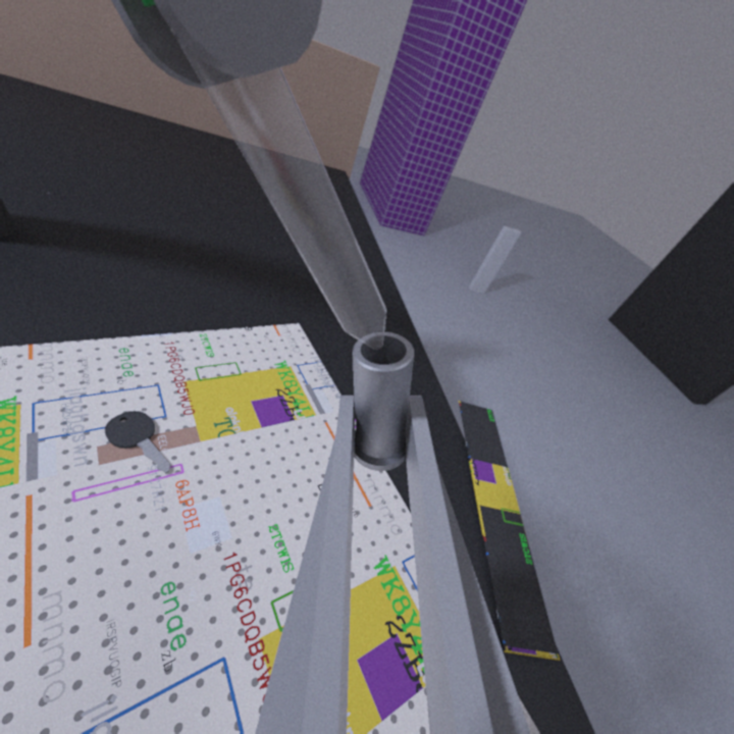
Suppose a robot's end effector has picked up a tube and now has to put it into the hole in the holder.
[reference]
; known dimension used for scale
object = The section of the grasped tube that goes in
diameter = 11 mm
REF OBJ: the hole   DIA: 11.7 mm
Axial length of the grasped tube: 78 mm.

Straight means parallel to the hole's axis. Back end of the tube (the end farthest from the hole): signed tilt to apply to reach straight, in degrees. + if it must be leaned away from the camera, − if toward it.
7°
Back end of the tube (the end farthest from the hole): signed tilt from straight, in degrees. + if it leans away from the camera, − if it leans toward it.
-7°
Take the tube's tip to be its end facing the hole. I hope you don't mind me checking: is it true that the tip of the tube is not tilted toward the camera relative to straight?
Yes
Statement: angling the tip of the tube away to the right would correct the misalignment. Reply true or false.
false
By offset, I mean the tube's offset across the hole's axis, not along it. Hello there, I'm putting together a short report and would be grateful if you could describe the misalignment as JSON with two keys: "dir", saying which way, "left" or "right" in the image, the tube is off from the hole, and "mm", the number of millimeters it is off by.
{"dir": "left", "mm": 1.4}
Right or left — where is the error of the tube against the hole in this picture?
Left
